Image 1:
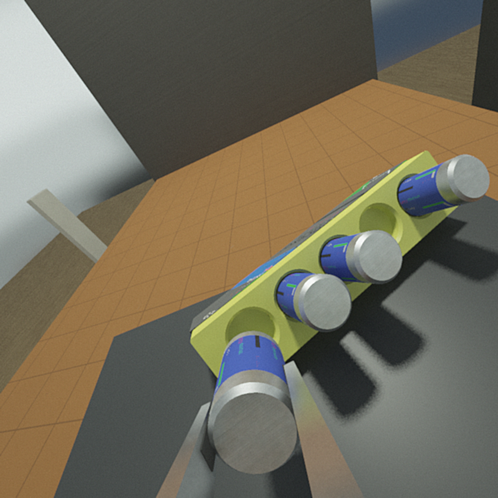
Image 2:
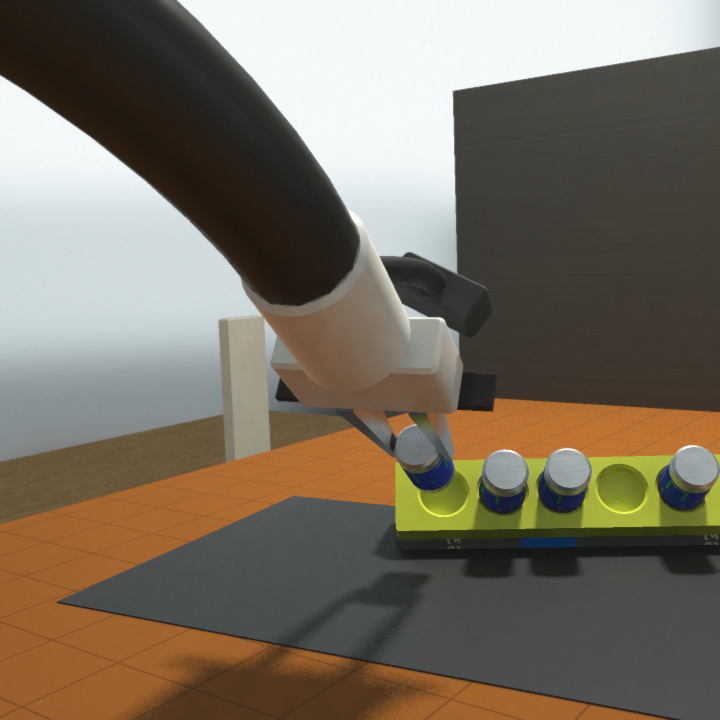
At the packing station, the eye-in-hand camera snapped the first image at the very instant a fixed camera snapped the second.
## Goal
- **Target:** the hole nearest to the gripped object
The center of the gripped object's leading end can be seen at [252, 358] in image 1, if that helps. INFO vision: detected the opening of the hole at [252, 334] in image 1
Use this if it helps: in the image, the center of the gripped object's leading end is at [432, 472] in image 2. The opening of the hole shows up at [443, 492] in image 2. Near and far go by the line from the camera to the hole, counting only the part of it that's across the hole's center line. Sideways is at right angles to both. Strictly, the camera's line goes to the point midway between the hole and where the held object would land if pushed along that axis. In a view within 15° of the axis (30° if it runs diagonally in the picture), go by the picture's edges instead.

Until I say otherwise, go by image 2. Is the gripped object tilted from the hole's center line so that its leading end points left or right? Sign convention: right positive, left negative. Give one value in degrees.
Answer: +11.8
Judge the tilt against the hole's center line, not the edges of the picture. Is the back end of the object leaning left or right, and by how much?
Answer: Left, 11.8°
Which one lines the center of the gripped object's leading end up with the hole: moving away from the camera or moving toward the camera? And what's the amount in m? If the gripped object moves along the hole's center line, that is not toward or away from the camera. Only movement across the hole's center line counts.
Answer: Toward, 0.0014 m
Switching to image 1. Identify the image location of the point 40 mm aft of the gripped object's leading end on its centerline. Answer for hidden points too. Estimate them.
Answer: [254, 413]
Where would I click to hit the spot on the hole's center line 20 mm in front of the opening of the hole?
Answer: [259, 343]
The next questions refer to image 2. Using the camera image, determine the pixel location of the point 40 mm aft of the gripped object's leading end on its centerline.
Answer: [419, 450]
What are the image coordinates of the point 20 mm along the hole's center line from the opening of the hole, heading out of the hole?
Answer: [443, 482]
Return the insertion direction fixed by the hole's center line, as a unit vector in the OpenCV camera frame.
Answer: [0.07, 0.47, 0.88]
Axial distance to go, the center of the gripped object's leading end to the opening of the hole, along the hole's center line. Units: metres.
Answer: 0.0348 m
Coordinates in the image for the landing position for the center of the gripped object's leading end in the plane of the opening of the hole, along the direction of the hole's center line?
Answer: [433, 490]
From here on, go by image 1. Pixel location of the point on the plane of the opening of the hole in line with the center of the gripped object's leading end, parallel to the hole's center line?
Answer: [243, 340]
